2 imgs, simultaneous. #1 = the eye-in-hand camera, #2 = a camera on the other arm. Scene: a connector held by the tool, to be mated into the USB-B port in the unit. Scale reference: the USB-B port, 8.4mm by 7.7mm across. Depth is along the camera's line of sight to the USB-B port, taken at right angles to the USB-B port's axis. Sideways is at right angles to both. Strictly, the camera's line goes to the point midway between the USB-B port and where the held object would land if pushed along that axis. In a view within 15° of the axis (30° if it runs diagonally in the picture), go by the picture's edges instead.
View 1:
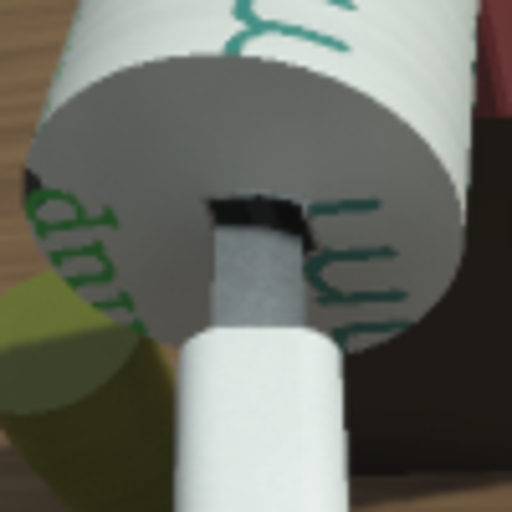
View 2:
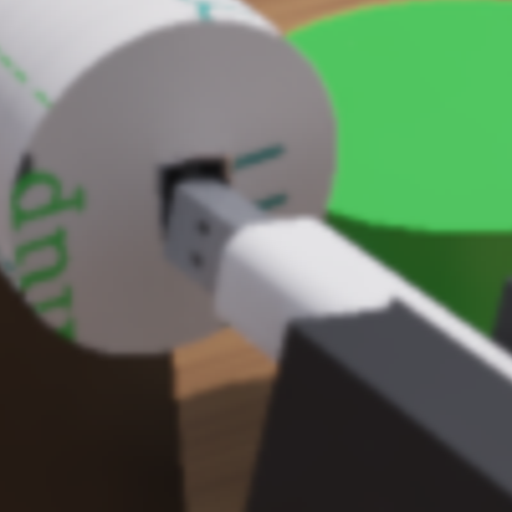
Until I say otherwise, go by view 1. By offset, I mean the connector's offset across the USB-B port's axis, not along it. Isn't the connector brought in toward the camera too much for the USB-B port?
No
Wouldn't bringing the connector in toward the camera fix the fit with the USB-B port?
Yes
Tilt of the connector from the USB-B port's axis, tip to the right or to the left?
left
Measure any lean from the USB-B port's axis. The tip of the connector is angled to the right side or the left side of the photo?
It is angled to the left side.
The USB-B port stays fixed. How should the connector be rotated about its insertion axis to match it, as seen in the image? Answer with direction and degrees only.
counterclockwise 16.3 degrees
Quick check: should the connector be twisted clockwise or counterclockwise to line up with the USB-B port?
counterclockwise
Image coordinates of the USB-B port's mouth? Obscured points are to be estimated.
(264, 229)
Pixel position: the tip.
(257, 257)
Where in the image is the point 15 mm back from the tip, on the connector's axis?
(259, 395)
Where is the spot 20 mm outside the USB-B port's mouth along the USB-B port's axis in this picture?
(231, 415)
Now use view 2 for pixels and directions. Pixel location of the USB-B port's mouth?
(196, 192)
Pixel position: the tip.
(196, 215)
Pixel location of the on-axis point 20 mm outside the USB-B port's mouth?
(292, 284)
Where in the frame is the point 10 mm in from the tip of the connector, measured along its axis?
(254, 259)
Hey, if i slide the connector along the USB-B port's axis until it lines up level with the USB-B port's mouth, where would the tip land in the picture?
(189, 208)
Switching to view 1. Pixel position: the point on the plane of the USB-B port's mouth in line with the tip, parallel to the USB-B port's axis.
(259, 244)
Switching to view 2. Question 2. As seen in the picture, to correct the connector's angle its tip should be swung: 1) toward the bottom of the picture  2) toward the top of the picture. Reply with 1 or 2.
2
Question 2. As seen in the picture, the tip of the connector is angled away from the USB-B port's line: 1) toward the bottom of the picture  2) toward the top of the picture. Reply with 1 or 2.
1
